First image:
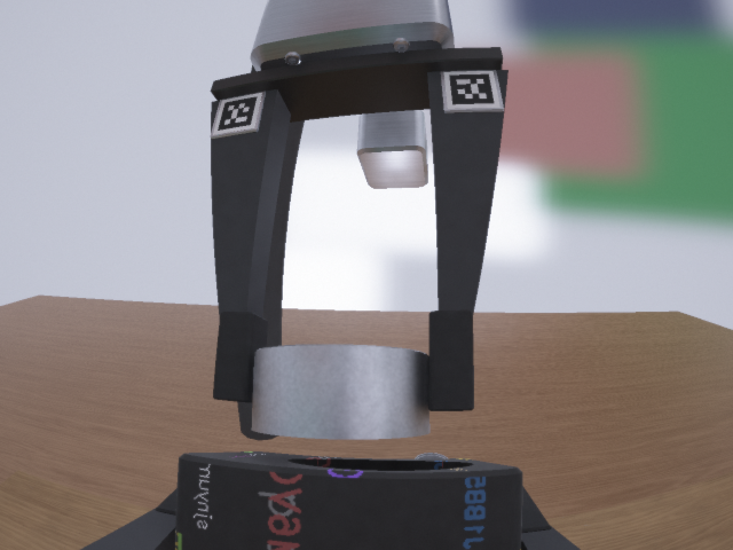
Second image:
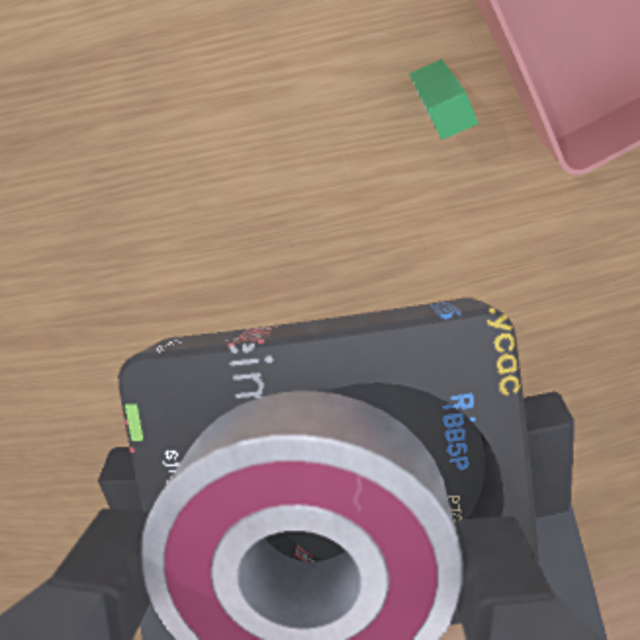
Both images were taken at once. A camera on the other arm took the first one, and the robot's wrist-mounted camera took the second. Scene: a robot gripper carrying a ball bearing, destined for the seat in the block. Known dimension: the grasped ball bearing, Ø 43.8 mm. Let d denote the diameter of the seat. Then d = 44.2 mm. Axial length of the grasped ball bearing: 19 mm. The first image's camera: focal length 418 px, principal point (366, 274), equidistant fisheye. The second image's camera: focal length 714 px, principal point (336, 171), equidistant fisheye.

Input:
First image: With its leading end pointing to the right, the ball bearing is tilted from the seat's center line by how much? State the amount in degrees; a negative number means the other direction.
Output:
1
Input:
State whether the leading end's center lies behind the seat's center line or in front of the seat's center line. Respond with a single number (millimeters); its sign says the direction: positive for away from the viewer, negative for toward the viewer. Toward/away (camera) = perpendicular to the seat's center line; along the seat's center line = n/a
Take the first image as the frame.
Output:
2.8
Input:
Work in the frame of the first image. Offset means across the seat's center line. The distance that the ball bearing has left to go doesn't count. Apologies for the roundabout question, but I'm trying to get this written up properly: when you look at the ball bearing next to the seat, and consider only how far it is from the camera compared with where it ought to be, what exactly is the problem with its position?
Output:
It's too far from the camera
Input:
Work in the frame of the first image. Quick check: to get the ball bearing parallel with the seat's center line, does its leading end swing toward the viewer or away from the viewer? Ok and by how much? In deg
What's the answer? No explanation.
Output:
5° toward
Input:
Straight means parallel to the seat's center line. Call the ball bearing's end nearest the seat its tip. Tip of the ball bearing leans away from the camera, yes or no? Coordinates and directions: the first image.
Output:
Yes
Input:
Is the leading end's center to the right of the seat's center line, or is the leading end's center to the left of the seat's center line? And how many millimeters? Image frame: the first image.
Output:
9.9 mm left
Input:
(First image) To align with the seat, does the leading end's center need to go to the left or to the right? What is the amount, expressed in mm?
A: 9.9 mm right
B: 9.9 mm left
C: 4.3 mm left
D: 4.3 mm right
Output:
A
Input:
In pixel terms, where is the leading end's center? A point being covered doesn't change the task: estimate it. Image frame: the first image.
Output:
(340, 432)
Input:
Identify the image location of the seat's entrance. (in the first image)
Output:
(380, 464)
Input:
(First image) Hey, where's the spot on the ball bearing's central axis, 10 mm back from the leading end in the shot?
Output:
(341, 392)
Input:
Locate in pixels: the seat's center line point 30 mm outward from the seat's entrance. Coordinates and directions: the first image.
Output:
(383, 344)
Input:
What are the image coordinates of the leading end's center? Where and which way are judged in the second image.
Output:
(309, 518)
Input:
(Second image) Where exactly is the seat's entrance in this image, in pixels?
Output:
(373, 507)
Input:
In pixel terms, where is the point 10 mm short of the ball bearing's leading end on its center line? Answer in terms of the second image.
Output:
(304, 549)
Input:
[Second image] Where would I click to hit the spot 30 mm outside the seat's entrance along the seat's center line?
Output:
(378, 590)
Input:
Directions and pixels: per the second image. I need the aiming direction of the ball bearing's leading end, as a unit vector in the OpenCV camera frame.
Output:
[0.04, 0.00, 1.00]
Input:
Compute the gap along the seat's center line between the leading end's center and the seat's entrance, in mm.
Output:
7.5
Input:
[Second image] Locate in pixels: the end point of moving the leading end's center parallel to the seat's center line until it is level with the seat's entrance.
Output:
(312, 501)
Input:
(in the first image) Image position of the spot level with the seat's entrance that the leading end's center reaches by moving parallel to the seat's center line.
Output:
(339, 462)
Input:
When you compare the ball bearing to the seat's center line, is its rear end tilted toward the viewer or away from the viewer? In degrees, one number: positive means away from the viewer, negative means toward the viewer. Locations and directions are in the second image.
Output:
5
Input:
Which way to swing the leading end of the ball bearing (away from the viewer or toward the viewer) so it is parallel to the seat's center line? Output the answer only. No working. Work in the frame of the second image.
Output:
Away
